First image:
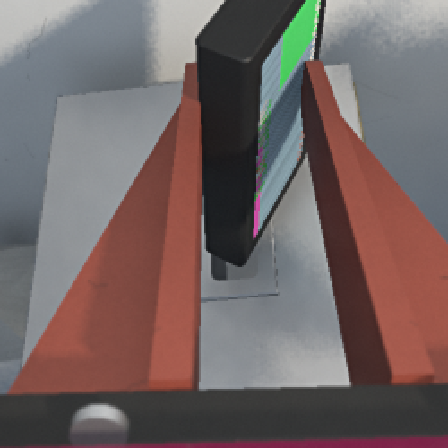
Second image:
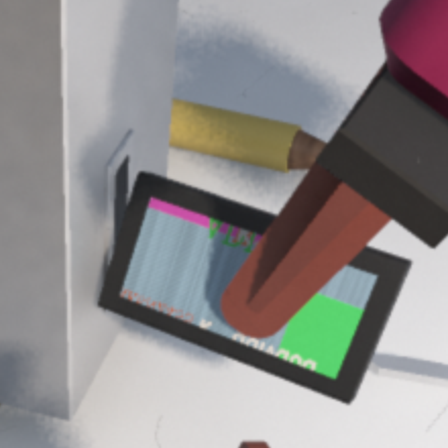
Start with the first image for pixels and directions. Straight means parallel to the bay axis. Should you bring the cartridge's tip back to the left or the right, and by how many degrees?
The right, 9°
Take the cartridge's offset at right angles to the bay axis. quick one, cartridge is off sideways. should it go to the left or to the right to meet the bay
to the left
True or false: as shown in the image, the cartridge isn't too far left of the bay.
True
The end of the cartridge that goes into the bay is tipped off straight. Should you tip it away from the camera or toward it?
away
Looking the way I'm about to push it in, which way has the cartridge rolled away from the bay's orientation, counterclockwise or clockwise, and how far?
Clockwise, 30°.
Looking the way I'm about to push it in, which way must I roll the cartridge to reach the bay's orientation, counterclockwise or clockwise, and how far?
Counterclockwise, 30°.
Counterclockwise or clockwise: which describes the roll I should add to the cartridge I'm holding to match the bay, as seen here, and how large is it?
Counterclockwise, 30°.
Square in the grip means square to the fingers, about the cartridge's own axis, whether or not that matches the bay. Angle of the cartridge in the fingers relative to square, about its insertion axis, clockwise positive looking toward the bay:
+29°
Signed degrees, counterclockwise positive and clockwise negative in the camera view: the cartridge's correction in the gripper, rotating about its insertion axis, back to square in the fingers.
29°
